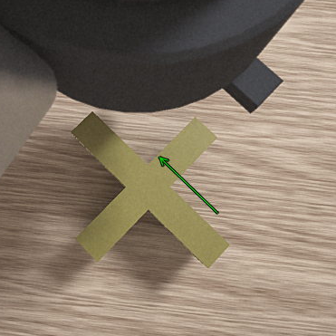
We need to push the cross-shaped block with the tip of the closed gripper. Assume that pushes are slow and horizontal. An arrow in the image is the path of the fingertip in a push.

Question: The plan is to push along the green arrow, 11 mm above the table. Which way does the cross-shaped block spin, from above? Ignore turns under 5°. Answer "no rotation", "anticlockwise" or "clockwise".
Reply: anticlockwise
